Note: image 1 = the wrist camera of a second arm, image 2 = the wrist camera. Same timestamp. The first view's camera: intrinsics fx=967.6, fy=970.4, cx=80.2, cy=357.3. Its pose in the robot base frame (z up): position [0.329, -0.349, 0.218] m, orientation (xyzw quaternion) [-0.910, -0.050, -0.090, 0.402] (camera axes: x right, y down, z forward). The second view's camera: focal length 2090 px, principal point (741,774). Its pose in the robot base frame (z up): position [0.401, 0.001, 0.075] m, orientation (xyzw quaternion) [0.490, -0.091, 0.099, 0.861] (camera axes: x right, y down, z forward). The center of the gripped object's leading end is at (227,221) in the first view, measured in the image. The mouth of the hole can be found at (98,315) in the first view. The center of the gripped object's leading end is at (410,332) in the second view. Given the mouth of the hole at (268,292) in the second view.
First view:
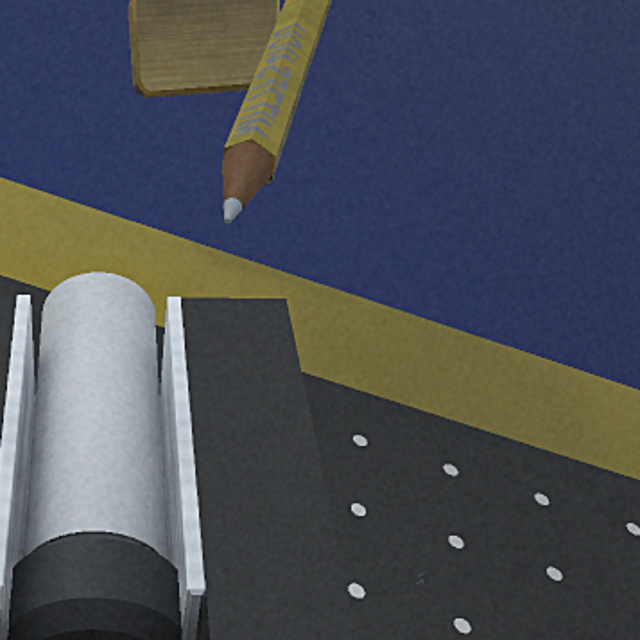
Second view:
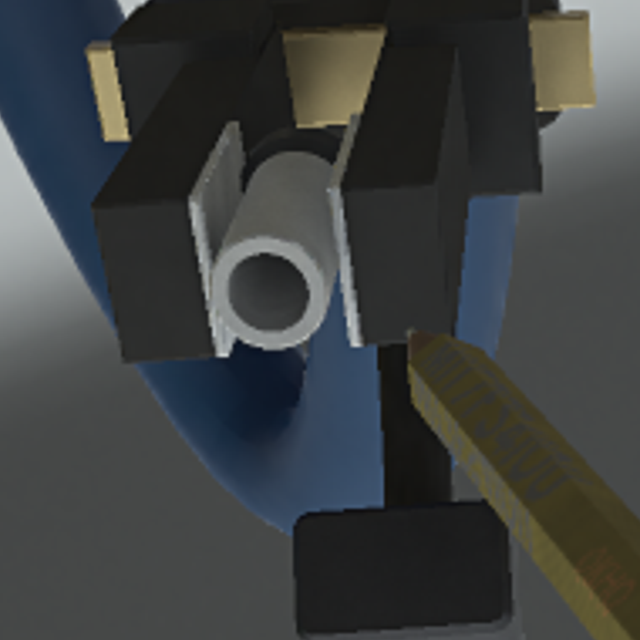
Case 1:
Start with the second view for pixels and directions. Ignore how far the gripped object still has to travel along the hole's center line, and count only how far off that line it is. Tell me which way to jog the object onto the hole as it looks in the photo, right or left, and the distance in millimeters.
Left, 16.9 millimeters

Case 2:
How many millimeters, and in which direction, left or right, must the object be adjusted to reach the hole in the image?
16.9 mm, left

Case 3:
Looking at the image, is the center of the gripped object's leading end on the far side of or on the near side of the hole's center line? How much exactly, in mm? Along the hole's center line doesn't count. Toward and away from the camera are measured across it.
Near side, 8.2 mm

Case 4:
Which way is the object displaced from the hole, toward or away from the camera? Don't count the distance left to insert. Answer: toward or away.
toward

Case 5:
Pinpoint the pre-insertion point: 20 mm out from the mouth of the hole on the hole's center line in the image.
(249,347)

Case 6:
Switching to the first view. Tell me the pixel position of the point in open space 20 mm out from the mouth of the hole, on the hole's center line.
(99,224)

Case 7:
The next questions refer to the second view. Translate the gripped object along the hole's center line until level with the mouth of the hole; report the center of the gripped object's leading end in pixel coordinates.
(420,270)

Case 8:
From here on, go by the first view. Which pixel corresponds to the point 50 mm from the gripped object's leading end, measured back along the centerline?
(282,72)

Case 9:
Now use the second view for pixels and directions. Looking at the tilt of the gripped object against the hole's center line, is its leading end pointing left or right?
Left

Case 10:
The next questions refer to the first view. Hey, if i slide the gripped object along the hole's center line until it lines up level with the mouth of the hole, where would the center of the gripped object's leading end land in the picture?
(243,324)

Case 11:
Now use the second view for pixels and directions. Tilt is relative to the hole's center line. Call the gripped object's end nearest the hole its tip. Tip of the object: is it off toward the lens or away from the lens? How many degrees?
Away from the lens, 7°

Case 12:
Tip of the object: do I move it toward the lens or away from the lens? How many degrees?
Toward the lens, 7°

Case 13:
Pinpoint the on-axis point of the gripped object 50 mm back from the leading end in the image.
(538,484)

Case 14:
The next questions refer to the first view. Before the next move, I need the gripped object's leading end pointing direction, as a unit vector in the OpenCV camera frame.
[-0.31, 0.64, -0.70]

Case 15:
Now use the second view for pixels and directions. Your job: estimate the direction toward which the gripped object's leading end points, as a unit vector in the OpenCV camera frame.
[-0.37, -0.46, 0.81]

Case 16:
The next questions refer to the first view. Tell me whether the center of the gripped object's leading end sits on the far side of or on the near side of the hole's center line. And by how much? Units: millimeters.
Far side, 3.5 mm

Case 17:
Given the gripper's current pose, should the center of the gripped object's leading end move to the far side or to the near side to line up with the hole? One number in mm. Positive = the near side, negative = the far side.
3.5
